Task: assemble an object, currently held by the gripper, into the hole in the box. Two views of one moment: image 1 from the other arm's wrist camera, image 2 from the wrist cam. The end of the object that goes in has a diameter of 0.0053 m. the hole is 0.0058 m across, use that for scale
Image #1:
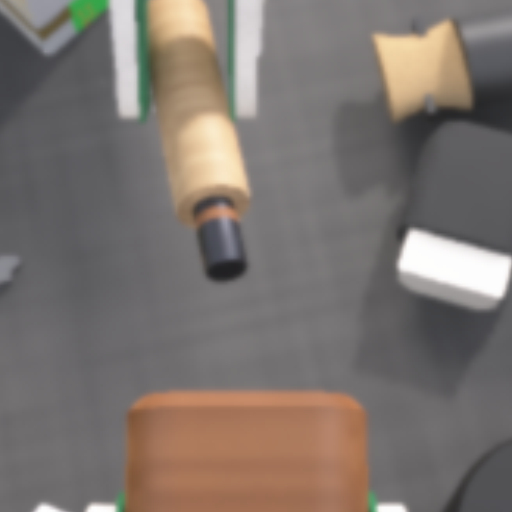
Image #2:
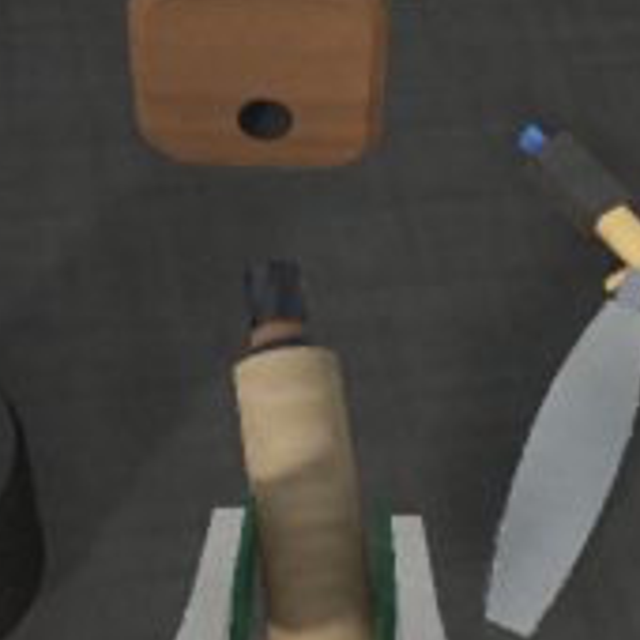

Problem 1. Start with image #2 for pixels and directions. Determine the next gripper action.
Swing the object's tail end 12° left and 17° closer to the camera, pivoting on its tip. Shift the object 1.8 mm left and 3.0 mm closer to the camera. Then guide it straight in.
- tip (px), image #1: [226, 271]
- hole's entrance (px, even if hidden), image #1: [240, 412]
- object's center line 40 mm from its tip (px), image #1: [174, 24]
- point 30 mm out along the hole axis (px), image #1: [240, 160]
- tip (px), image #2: [272, 271]
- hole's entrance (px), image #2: [265, 119]
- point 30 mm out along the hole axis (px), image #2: [244, 361]
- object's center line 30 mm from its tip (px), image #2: [318, 594]
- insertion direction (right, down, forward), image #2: [0.04, -0.74, 0.67]
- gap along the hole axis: 17.2 mm
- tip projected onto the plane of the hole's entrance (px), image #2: [281, 142]
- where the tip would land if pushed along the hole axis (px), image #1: [226, 415]
